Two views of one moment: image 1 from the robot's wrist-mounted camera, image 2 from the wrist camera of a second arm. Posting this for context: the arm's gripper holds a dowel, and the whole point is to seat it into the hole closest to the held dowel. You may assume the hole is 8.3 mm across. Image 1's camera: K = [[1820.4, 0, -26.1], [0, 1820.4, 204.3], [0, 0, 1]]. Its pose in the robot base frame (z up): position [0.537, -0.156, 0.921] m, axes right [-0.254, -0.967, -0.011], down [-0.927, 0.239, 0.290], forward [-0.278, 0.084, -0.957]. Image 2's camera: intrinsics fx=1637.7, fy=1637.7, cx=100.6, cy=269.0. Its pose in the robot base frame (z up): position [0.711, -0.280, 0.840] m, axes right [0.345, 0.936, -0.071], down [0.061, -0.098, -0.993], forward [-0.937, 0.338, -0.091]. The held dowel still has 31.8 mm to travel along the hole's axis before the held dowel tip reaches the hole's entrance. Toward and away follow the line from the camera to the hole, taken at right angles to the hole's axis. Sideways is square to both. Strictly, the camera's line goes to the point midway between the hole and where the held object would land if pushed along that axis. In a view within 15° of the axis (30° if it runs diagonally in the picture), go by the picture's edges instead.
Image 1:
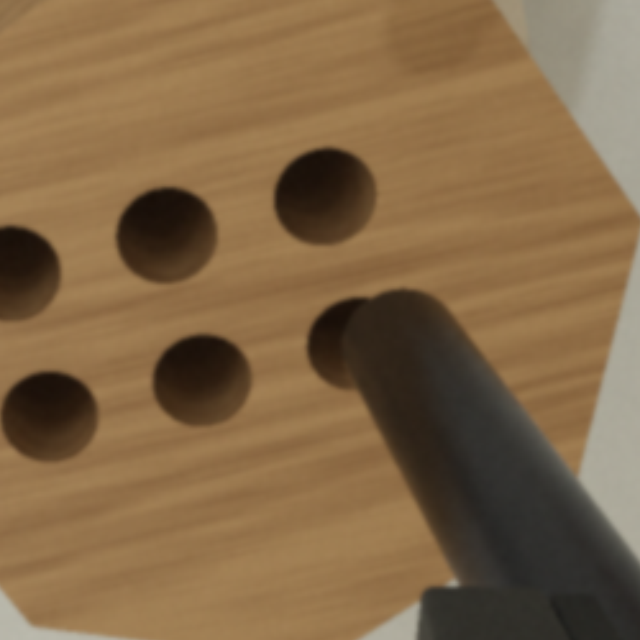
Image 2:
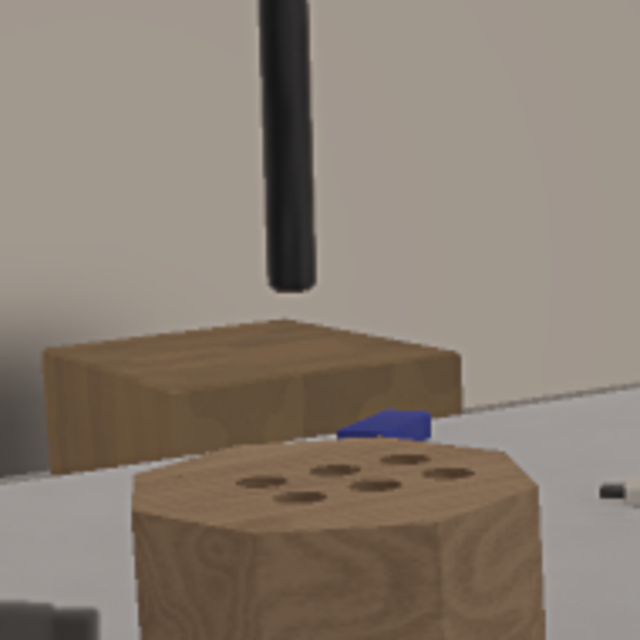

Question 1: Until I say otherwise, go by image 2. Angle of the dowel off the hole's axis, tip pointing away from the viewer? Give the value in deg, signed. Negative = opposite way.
2.8
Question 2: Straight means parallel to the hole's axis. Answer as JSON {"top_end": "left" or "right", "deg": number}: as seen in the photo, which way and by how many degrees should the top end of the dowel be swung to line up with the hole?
{"top_end": "left", "deg": 1.7}
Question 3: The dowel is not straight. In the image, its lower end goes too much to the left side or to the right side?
left
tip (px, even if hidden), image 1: [398, 340]
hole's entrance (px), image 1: [325, 197]
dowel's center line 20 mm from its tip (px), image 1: [472, 457]
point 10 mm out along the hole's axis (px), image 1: [348, 235]
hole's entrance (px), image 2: [299, 497]
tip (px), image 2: [292, 290]
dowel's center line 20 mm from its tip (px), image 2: [288, 157]
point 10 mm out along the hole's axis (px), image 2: [295, 433]
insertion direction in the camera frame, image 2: [0.07, 0.99, 0.09]
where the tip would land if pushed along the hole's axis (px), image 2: [304, 497]
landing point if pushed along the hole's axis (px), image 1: [314, 198]
